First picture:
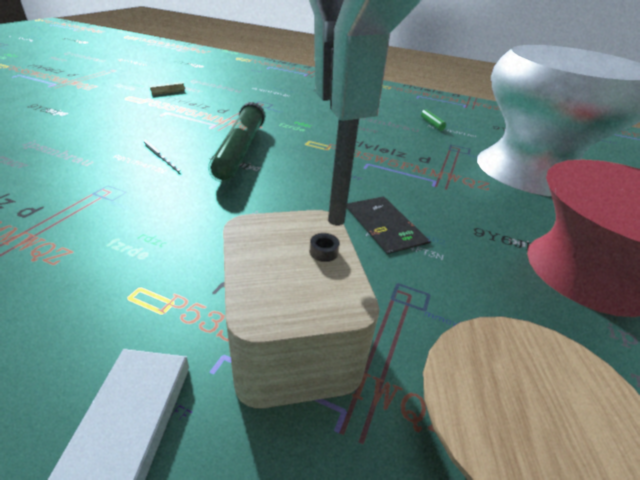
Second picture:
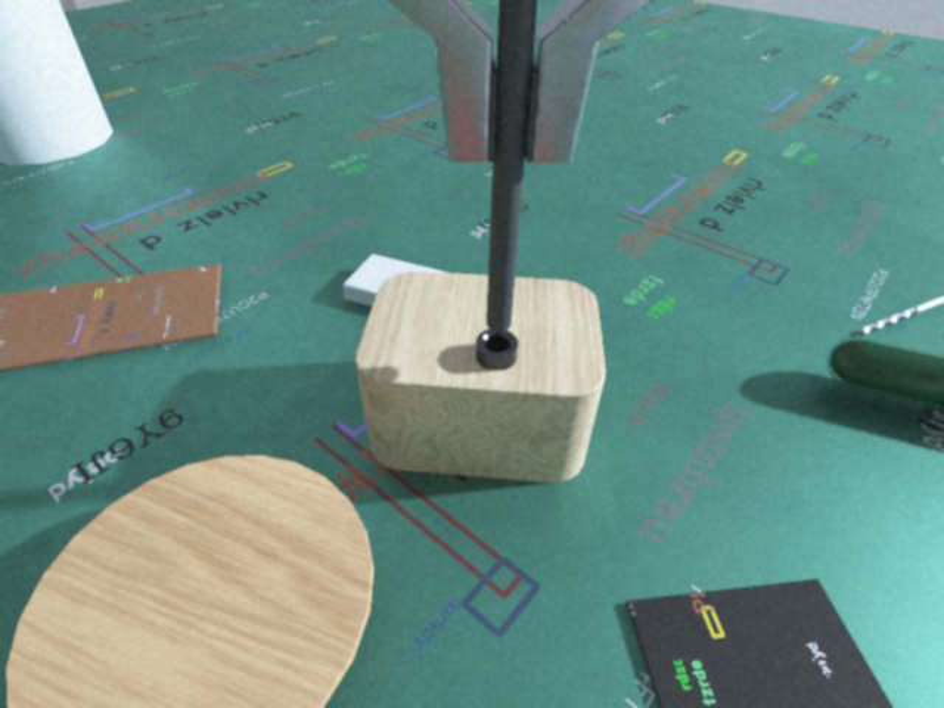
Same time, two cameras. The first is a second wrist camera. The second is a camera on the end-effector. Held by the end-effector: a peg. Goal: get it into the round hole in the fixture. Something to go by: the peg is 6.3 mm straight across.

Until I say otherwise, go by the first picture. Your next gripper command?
Shift the peg 3.2 mm to the left and 1.2 mm nearer to the camera. Then push it straight in.
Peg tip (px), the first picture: (336, 220)
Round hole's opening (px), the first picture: (324, 241)
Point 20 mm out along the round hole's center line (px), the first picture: (329, 195)
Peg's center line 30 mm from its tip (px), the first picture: (346, 142)
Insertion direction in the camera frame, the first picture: [-0.07, 0.78, 0.62]
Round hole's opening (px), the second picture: (497, 342)
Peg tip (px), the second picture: (498, 323)
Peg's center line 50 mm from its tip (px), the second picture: (511, 114)
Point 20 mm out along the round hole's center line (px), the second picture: (500, 278)
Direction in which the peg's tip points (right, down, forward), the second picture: [-0.01, 0.73, 0.68]
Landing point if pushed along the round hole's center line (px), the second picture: (497, 351)
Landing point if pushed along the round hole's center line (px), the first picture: (333, 240)
